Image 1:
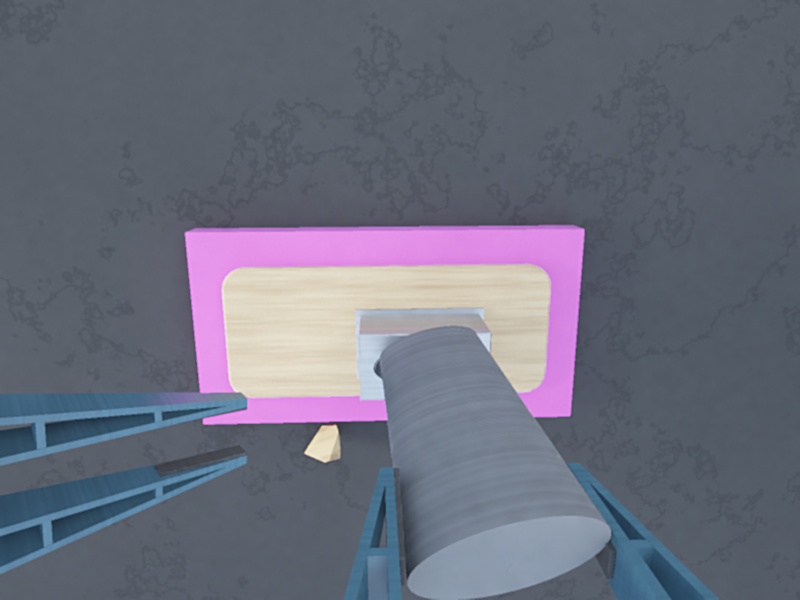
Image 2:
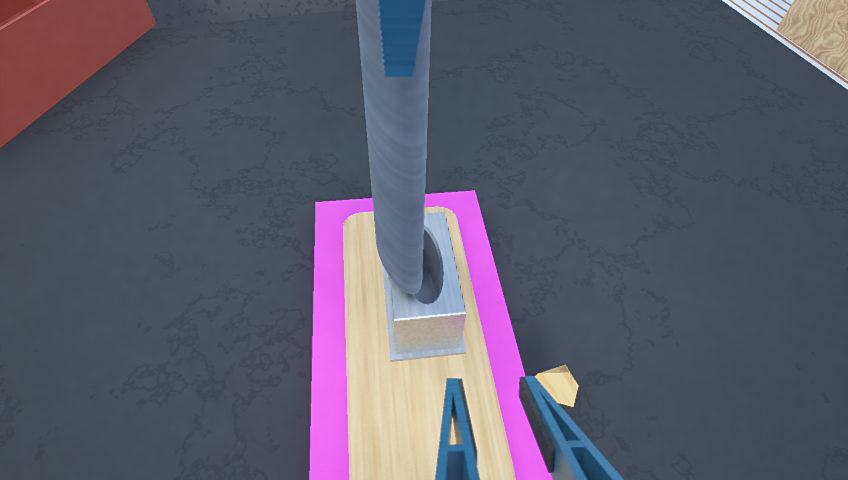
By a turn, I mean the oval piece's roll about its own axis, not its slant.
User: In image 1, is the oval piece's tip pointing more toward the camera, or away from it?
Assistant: Away
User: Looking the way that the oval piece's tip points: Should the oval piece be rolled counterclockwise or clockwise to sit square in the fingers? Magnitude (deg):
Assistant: Clockwise, 14 degrees
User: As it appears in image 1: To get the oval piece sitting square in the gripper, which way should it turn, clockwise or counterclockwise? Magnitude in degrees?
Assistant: Clockwise, 14 degrees
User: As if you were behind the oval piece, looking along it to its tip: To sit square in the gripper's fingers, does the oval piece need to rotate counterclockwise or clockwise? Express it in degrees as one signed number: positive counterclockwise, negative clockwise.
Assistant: -14
